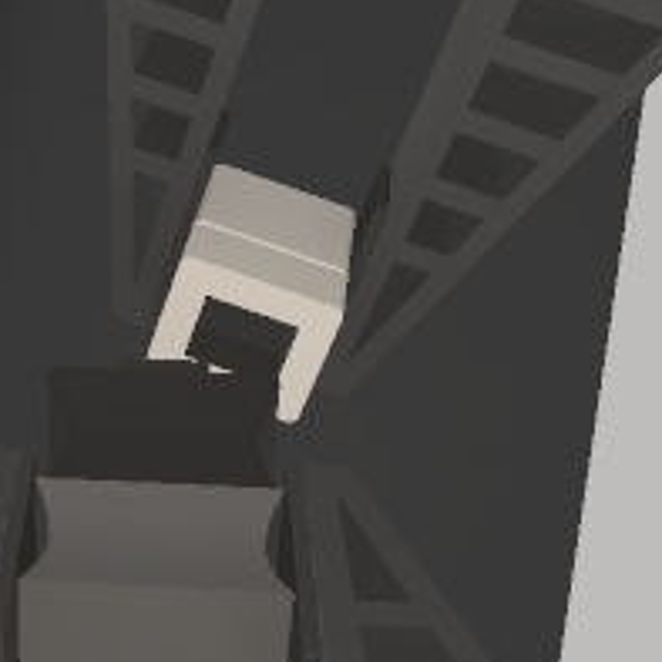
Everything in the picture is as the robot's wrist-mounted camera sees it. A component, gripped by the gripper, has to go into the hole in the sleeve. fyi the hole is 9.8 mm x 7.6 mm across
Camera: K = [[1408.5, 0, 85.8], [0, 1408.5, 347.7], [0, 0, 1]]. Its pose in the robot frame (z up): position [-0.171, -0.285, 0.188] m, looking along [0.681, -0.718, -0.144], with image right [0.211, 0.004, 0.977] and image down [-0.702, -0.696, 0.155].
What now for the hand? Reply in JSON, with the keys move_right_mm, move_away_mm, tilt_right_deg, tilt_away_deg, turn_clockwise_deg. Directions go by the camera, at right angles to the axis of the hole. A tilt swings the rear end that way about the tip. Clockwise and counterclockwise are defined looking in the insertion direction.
{"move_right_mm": 6.2, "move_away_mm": -2.7, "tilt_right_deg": -8, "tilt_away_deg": 3, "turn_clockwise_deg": 15}
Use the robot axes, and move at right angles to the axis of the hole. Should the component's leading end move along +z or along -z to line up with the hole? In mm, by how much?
+z, 6.5 mm
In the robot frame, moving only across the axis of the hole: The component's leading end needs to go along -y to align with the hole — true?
No
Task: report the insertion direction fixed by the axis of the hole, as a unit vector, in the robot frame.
[0.97, -0.25, 0.01]
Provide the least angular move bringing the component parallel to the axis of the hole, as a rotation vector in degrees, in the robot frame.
[-2, -8, 2]
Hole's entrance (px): [240, 341]
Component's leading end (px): [163, 385]
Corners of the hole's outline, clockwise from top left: [206, 294], [299, 327], [274, 387], [183, 355]
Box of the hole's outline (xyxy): [183, 294, 299, 387]
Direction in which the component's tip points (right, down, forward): [0.07, -0.50, 0.87]
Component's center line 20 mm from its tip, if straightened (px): [124, 508]
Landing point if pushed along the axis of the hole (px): [175, 347]
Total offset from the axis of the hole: 6.8 mm
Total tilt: 8.4°
